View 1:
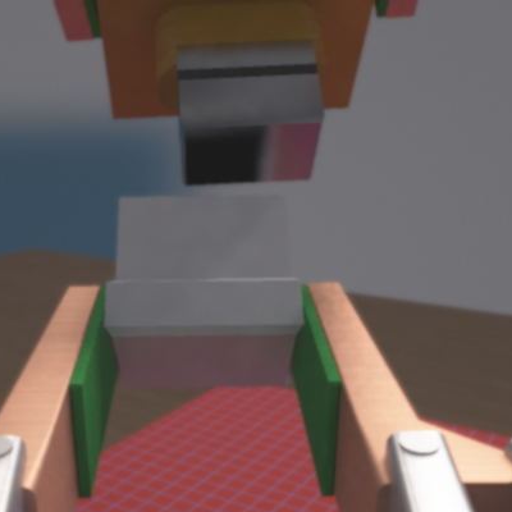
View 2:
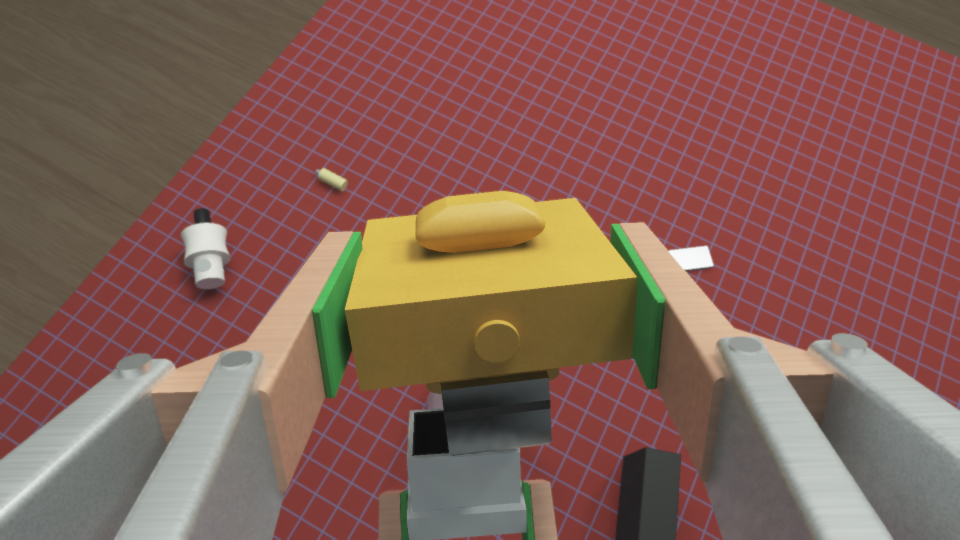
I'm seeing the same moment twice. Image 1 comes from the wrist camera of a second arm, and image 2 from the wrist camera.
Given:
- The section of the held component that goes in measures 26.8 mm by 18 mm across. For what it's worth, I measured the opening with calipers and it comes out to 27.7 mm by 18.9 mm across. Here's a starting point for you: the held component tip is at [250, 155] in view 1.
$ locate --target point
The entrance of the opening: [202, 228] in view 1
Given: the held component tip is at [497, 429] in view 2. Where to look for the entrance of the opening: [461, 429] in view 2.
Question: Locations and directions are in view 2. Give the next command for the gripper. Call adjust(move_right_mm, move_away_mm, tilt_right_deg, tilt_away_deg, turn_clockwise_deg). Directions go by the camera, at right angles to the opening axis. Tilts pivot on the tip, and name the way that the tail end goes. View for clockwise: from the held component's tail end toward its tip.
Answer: adjust(-10.1, 11.6, 3, 0, 1)
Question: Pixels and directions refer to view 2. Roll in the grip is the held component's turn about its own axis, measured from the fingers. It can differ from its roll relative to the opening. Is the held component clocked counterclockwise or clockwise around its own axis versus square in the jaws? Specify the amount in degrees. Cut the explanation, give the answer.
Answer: counterclockwise, 5 deg
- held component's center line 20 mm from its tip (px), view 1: [242, 78]
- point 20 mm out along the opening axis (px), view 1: [201, 151]
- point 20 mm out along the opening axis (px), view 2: [458, 372]
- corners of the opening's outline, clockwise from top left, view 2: [415, 413], [505, 407], [512, 447], [414, 454]
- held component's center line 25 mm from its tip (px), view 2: [490, 350]
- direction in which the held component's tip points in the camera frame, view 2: [0.08, 0.91, 0.40]
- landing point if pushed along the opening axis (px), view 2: [498, 454]
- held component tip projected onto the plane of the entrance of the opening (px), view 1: [252, 192]
